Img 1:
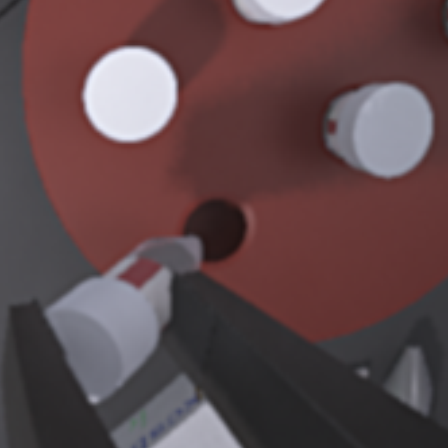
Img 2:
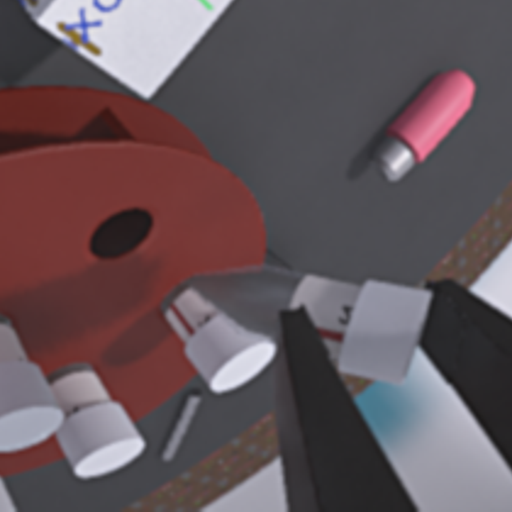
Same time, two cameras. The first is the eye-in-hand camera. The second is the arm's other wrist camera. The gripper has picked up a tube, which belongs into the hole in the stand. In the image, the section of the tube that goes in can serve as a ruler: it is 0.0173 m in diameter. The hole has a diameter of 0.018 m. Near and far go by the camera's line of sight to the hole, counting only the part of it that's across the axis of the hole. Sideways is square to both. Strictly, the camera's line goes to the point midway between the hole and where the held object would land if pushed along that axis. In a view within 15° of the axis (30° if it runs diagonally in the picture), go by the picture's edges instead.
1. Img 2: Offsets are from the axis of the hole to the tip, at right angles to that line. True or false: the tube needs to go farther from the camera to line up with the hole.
False

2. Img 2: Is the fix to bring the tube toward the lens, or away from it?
Toward the lens, 5.0 mm.

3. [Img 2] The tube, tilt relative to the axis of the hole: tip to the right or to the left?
Left

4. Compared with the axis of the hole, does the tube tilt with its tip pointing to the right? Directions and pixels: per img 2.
No

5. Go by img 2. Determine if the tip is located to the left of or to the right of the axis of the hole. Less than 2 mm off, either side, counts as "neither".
Right

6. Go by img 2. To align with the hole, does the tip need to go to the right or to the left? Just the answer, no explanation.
Left

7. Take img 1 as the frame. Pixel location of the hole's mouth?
(215, 231)

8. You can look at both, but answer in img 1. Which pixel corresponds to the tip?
(192, 244)

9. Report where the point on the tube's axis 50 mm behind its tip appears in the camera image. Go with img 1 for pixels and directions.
(82, 348)

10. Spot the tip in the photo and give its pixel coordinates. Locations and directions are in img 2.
(193, 281)

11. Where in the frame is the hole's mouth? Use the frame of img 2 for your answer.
(123, 236)

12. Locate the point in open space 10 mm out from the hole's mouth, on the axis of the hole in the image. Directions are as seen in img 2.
(142, 263)

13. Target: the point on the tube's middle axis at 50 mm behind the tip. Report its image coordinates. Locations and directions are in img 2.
(402, 335)

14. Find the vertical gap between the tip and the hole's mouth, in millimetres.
19.6 mm

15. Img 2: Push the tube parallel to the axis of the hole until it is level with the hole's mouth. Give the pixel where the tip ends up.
(152, 230)

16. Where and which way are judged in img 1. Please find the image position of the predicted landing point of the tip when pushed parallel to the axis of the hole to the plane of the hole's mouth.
(184, 229)

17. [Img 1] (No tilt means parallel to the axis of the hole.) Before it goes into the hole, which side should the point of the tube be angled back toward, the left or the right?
It should be angled back toward the left.

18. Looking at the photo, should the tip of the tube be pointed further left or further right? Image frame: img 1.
It should be pointed further left.

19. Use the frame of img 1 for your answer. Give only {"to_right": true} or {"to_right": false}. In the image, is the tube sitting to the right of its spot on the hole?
{"to_right": false}

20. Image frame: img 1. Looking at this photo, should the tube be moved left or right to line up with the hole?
It should be moved right.
